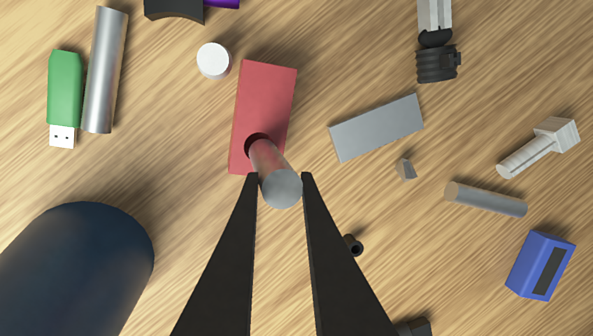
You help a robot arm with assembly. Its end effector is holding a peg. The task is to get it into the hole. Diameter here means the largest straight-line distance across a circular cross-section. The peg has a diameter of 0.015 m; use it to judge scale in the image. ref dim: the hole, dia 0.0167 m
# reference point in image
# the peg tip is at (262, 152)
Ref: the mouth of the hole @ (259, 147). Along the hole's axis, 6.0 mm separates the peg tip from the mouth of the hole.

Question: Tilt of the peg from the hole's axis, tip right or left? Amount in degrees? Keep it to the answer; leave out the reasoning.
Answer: 0°

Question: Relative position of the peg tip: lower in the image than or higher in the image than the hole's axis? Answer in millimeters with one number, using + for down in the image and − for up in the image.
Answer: 1.8

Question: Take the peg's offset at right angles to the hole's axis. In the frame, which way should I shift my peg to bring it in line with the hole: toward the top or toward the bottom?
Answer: top

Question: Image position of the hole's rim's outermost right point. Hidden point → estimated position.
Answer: (274, 146)

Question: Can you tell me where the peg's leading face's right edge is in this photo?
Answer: (277, 152)

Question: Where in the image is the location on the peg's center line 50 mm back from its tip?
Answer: (276, 178)

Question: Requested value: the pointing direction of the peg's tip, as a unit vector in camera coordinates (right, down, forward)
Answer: [-0.21, -0.24, 0.95]

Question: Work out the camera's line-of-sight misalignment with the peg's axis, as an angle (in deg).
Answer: 13°

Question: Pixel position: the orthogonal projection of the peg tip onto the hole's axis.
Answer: (260, 149)

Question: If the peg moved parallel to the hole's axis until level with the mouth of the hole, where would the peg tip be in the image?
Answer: (261, 150)

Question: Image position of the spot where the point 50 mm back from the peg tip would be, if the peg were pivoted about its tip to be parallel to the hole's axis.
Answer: (276, 180)
